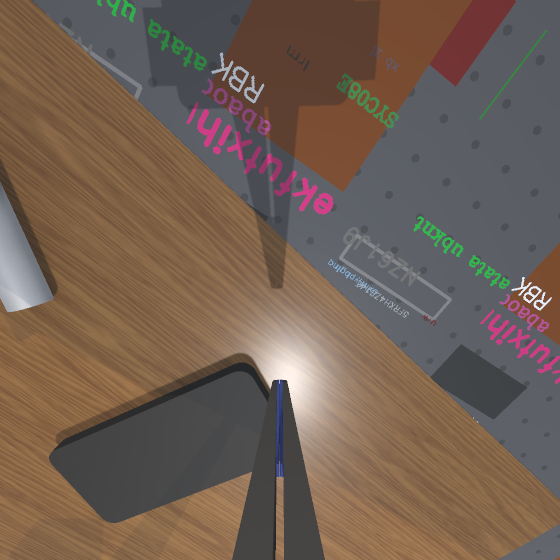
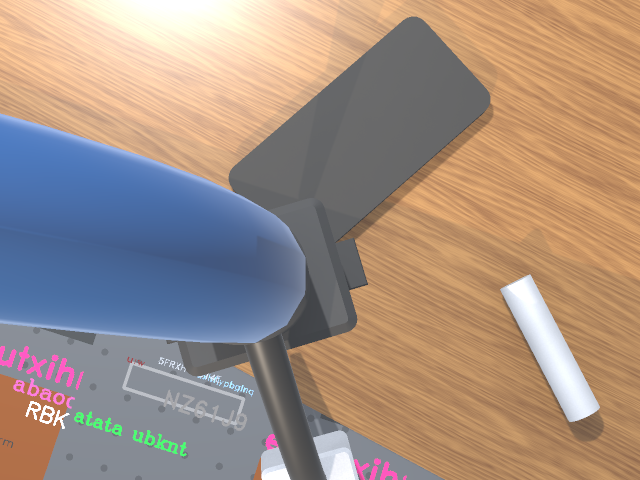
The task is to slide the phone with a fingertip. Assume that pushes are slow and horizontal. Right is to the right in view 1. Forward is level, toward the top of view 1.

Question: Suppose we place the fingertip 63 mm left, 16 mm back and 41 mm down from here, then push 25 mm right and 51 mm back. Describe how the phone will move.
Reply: It slides, and turns clockwise by about 25° (seen from above).
